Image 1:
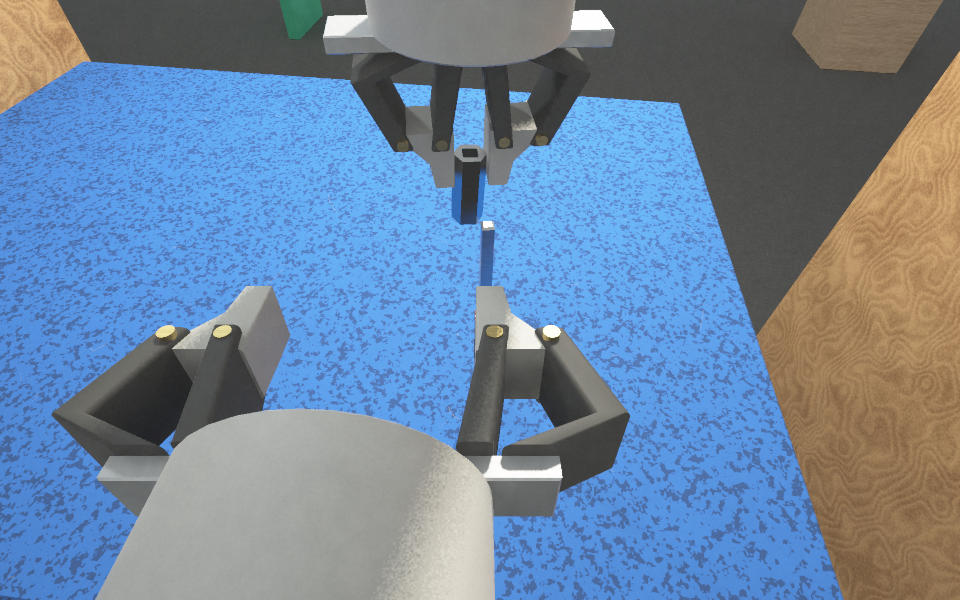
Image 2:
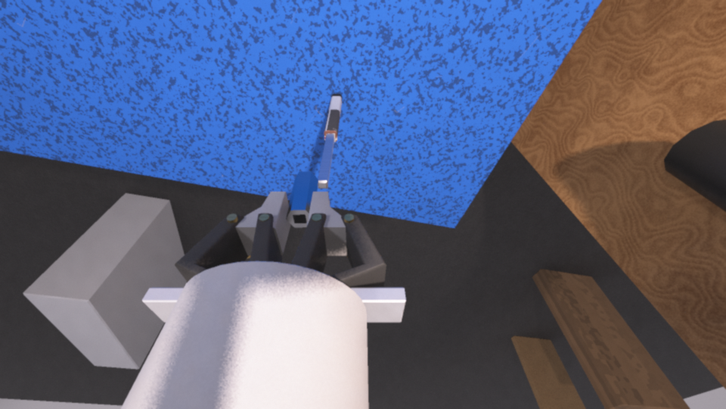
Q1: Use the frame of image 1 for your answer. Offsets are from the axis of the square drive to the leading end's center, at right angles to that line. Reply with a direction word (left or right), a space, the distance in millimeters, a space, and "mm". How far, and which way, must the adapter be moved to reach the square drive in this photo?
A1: right 10.0 mm

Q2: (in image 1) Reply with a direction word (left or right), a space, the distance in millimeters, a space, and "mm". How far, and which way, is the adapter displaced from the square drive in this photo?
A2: left 10.0 mm

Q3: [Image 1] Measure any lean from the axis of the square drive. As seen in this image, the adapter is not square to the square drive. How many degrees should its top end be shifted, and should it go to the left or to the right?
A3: 2 degrees, to the left

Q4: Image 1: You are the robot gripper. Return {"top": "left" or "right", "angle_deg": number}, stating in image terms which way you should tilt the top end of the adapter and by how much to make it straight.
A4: {"top": "left", "angle_deg": 2}

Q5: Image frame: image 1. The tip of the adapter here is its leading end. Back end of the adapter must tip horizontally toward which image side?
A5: Left

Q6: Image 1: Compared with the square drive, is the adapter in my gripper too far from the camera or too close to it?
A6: It's too far from the camera.

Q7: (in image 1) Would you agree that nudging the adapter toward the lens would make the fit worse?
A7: No

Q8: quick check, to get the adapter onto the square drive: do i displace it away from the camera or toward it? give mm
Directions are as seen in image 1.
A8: toward the camera, 4.4 mm
